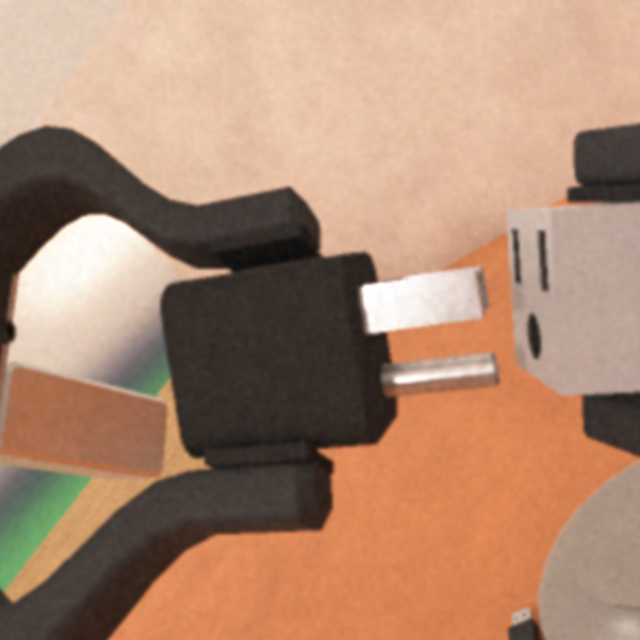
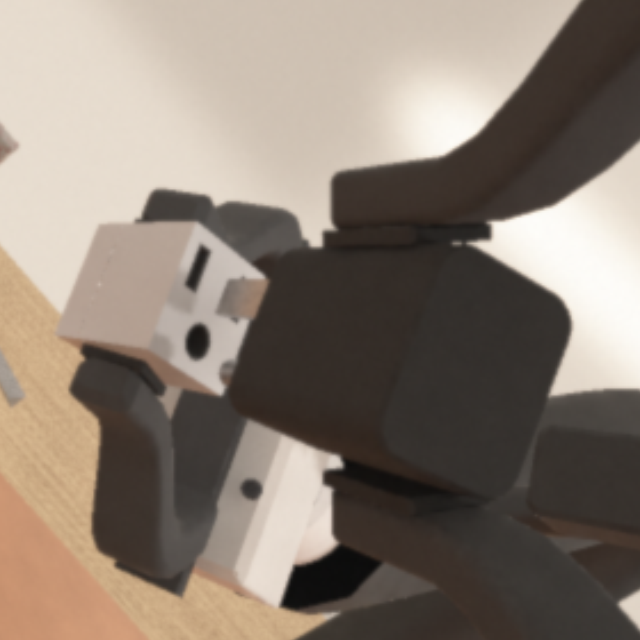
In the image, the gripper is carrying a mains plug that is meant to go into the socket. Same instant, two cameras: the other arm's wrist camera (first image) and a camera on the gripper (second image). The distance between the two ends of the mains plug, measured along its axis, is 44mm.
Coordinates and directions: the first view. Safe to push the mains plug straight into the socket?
Not yet. Swing the mains plug's rear end 4° up in the image and 16° closer to the camera, pivoting on its leading end. Roll it 3° clockwise, as seen from its rear end. Move the mains plug 4.0 mm up in the image and 2.1 mm farther from the camera. Then push it straight in.
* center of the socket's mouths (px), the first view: (531, 294)
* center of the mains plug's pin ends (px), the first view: (490, 326)
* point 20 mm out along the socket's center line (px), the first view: (387, 304)
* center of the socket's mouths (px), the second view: (209, 310)
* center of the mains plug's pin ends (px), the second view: (242, 340)
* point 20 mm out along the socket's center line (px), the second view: (314, 320)
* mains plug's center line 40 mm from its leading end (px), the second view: (449, 370)
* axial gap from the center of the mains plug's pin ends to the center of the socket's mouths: 6.4 mm
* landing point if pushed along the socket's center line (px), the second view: (211, 336)
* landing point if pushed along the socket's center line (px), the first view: (538, 323)
